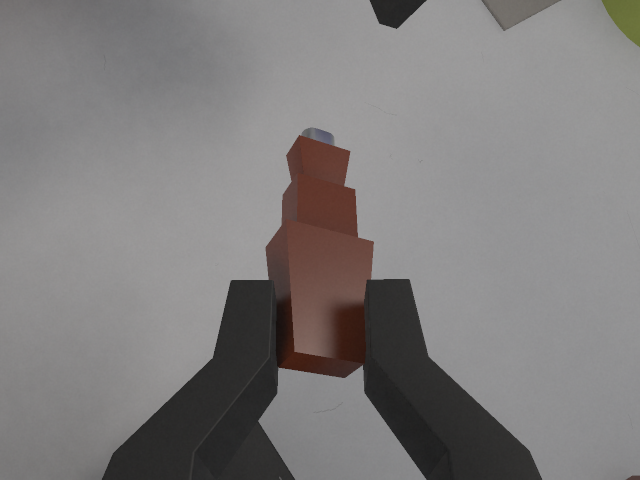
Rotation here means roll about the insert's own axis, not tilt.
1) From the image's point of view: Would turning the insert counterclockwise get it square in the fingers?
yes
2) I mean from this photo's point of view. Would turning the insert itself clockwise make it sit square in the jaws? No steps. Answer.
no
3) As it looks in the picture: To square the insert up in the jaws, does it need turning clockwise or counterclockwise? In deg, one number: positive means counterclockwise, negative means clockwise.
25
